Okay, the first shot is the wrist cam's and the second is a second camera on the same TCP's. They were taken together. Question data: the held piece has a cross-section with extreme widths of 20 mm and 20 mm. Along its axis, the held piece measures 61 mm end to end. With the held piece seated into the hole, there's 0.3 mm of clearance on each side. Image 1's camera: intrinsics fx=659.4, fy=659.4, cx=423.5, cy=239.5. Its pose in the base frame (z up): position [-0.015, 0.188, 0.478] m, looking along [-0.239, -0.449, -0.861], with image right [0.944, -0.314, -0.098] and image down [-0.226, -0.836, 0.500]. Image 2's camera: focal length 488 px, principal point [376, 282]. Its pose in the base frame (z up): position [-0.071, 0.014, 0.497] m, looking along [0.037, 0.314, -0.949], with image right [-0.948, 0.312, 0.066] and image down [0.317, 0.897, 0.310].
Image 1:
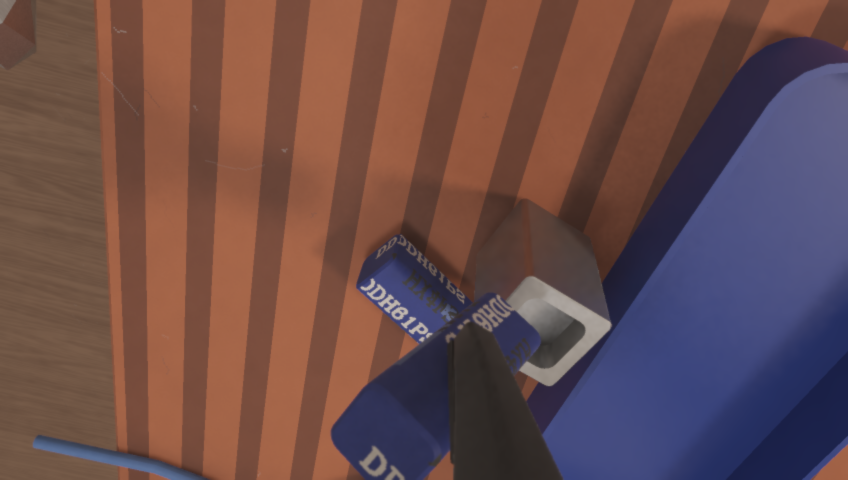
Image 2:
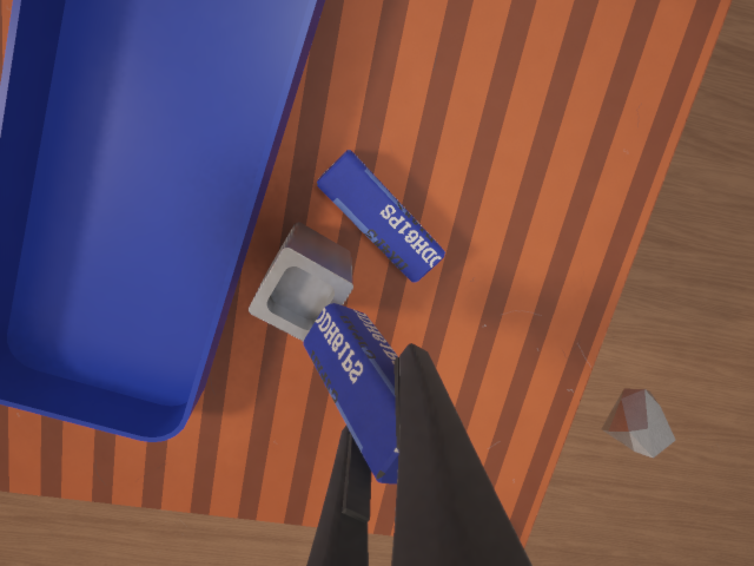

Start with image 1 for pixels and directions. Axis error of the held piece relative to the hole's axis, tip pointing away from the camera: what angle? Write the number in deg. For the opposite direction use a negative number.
17
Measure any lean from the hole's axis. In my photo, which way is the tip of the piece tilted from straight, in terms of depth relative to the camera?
Away from the camera
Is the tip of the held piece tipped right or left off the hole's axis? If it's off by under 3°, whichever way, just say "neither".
Right
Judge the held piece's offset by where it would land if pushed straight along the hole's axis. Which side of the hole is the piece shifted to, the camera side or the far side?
The camera side, 9.0 mm.
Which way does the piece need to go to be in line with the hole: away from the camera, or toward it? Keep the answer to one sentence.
It needs to go away from the camera.
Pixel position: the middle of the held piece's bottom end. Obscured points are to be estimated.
[497, 335]
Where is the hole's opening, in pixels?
[540, 334]
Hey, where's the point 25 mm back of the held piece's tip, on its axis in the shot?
[458, 372]
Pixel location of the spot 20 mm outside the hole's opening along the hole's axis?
[544, 381]
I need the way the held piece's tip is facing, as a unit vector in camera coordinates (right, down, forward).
[0.46, -0.22, 0.86]
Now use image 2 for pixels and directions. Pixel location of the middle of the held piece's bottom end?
[335, 329]
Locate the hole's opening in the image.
[300, 298]
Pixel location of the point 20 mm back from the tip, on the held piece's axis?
[357, 364]
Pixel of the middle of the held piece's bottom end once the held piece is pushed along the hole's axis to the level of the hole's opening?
[335, 317]
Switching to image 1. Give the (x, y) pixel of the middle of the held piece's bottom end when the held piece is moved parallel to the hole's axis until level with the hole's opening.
[497, 310]
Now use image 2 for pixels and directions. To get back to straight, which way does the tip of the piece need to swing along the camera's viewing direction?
Away from the camera
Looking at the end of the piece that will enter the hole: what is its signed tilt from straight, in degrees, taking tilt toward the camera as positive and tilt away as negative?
11°
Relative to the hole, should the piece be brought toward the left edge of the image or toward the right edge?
It should be brought toward the left edge.
